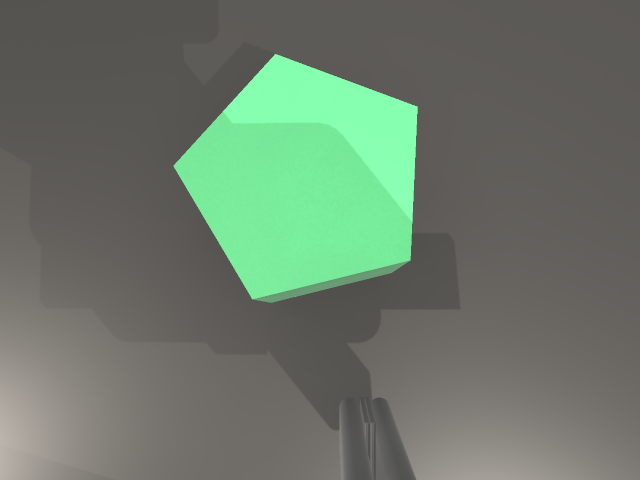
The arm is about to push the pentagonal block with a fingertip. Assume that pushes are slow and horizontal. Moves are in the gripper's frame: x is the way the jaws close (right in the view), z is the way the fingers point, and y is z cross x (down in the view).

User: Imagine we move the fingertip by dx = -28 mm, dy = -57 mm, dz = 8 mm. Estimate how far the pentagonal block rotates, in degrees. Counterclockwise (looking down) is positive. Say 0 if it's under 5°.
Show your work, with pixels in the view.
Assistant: The push goes from (364, 427) to (274, 234).
In the view, it goes mostly up.
The center of mass is at (308, 193). Projected to the push's height, it's at (310, 200).
The push's line passes left of the center of mass.
Pushing up, left of the center of mass, turns it clockwise.
Answer: -27
